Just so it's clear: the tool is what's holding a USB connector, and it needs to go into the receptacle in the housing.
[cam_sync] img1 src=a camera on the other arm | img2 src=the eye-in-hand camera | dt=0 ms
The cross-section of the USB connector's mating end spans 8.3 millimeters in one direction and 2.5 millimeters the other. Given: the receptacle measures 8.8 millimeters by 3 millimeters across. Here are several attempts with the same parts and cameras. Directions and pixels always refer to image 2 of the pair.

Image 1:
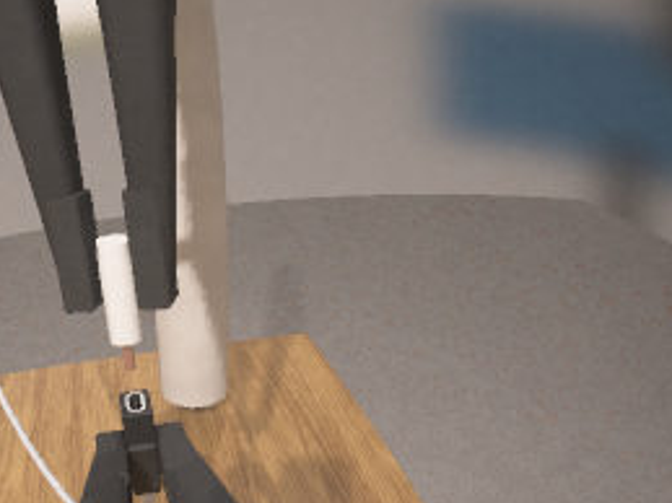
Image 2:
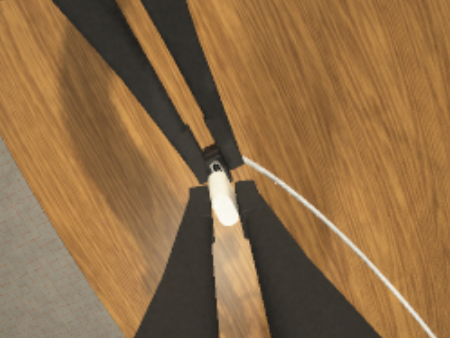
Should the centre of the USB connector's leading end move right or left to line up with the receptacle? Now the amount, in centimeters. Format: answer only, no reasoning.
0.00 cm
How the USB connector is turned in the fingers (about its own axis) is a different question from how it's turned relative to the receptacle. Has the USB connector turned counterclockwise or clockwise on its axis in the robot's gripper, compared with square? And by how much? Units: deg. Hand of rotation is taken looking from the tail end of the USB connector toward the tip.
Counterclockwise, 19 deg
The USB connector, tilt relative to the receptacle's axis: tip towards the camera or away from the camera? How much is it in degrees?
0 deg
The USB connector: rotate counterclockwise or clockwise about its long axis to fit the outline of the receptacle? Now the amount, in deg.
0 deg

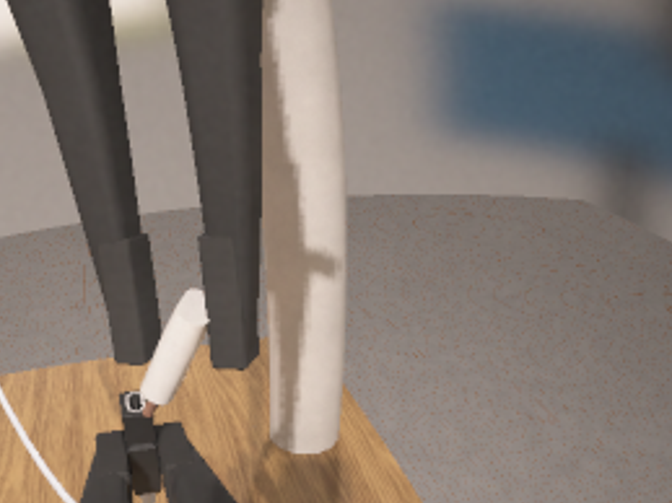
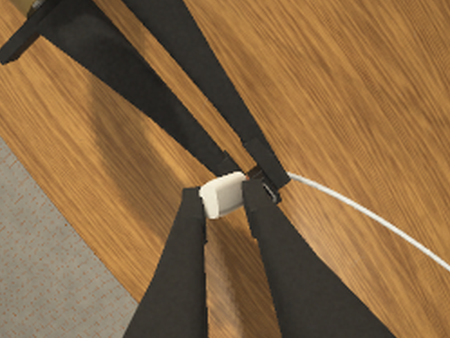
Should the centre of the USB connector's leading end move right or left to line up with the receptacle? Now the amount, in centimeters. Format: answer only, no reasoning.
Right, 0.63 cm
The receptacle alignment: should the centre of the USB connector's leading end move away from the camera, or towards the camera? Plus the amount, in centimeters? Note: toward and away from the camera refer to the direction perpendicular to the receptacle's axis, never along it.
Away, 0.66 cm
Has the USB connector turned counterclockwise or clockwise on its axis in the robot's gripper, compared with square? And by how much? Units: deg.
Counterclockwise, 3 deg
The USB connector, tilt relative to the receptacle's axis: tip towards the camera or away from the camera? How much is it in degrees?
Away, 14 deg
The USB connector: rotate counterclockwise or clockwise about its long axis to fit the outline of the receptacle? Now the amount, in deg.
Counterclockwise, 26 deg
